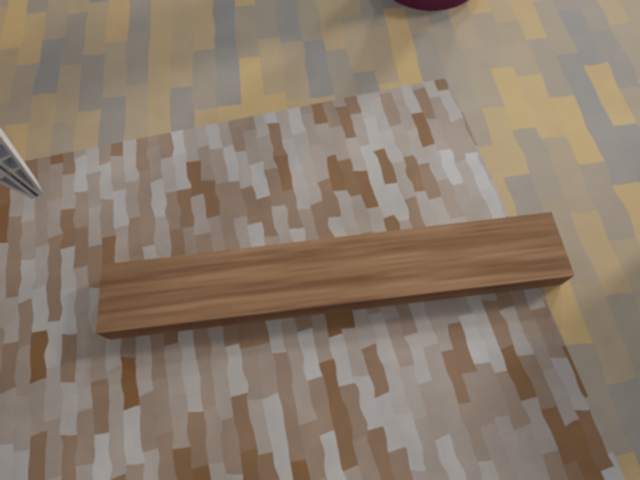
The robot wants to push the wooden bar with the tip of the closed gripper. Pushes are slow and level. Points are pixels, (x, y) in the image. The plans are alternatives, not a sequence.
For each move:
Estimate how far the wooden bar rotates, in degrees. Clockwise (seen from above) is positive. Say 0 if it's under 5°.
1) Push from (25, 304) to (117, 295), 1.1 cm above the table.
0
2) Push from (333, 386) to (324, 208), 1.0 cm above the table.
25
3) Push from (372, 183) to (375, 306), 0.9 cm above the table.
19
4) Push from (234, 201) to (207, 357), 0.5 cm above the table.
-24
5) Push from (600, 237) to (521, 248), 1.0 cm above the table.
0
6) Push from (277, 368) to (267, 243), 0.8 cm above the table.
21
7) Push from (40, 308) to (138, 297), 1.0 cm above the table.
0
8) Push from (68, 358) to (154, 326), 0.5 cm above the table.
0
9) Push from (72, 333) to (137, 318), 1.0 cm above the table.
0
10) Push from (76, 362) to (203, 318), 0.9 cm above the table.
0
